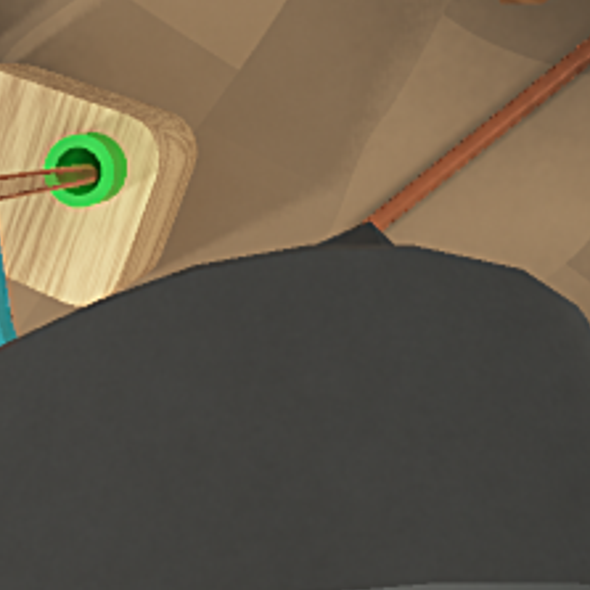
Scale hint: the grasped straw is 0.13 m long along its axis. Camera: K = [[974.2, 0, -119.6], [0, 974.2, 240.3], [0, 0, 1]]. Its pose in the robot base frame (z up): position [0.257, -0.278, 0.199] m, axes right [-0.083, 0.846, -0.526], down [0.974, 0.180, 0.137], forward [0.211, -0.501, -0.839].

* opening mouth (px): (78, 171)
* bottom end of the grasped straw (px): (87, 174)
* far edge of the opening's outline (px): (55, 176)
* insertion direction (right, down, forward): [0.53, -0.14, 0.84]
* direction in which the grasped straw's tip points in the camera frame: [0.48, -0.11, 0.87]
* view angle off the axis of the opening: 21°
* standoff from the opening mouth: 8.0 mm
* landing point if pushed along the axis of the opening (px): (99, 171)
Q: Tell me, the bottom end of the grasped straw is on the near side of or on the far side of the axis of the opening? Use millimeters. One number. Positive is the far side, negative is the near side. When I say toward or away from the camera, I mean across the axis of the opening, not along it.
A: -4.8
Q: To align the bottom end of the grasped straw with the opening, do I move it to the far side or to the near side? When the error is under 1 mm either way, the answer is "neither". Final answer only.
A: far side
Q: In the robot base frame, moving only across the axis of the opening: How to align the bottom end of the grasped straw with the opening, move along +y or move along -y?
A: -y
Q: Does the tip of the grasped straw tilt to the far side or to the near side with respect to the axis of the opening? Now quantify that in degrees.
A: far side, 3°
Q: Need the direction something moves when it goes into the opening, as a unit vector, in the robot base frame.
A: [0.00, 0.00, -1.00]
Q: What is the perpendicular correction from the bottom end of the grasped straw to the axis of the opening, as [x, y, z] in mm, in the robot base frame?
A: [0.7, -4.9, 0.0]
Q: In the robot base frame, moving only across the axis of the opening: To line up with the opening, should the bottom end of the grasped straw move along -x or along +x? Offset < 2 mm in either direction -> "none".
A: none
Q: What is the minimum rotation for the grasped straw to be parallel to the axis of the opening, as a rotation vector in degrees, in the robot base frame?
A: [3, 2, 0]
